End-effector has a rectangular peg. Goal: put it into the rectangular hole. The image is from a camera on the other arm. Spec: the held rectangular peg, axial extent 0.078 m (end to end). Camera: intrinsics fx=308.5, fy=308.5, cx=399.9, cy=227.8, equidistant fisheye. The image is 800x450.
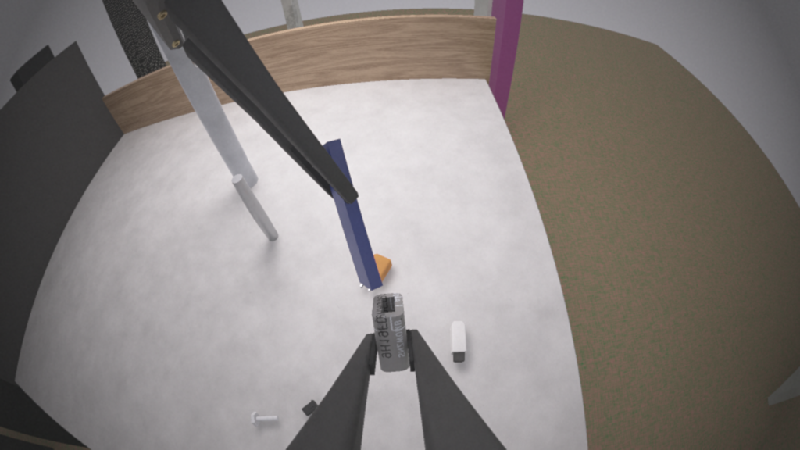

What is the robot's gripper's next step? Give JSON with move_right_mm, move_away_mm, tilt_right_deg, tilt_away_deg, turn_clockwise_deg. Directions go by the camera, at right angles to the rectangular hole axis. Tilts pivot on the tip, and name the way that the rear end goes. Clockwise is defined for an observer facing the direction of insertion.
{"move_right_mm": 7.8, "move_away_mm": -7.8, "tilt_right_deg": 9, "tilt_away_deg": -1, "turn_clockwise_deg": 26}
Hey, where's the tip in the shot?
(370, 284)
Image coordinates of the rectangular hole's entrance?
(388, 304)
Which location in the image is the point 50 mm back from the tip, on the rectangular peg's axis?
(343, 195)
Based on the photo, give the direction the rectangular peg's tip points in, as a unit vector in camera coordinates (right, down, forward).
[0.26, 0.94, 0.21]
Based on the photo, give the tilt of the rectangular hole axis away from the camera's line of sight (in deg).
64 degrees
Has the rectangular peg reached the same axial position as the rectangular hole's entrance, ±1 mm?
no
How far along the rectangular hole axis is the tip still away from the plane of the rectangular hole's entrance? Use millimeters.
9.7 mm
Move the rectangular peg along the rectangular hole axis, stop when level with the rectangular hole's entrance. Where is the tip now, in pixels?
(373, 300)
